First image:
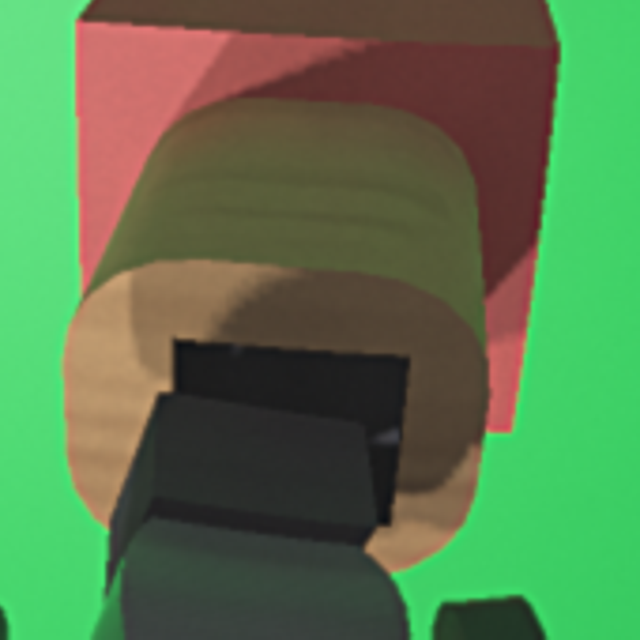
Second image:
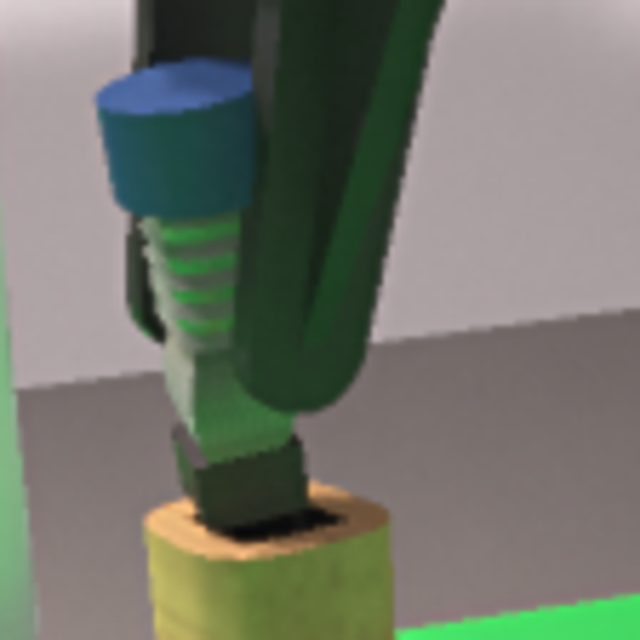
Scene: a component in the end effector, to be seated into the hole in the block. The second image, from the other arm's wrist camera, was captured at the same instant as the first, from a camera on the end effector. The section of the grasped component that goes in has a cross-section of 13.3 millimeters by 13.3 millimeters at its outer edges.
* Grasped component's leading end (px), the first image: [232, 469]
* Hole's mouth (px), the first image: [285, 438]
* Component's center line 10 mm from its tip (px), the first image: [235, 589]
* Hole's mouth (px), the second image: [266, 519]
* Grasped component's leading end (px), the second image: [244, 498]
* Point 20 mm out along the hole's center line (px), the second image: [255, 360]
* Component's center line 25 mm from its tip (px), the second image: [215, 311]
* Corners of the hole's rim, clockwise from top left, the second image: [185, 517], [288, 494], [352, 520], [242, 547]
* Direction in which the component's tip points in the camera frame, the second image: [0.19, 0.85, 0.48]
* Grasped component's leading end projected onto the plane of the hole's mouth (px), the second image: [245, 515]
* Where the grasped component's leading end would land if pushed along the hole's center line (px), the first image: [237, 448]
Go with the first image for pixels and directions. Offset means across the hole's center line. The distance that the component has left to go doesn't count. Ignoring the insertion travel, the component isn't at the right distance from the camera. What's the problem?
It's too far from the camera.
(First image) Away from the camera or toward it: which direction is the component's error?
Away from the camera.
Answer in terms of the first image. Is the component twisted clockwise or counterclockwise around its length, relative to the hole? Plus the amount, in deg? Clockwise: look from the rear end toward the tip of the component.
Clockwise, 15°
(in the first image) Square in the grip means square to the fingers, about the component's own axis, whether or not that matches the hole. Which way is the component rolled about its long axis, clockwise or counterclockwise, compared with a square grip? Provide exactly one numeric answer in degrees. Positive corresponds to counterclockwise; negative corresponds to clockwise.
-15
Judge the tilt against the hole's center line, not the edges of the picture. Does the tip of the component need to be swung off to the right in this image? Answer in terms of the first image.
Yes.
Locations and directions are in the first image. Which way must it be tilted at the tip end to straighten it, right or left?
right
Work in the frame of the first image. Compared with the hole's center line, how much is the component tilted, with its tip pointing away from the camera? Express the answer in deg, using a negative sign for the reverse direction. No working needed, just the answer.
-8
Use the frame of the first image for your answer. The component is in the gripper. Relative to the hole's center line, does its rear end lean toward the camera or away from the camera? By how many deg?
Away, 8°
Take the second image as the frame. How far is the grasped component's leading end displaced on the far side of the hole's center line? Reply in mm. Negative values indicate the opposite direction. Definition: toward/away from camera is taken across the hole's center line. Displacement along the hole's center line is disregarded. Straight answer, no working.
2
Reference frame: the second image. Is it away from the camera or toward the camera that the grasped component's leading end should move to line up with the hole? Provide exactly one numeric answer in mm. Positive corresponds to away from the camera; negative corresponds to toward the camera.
-2
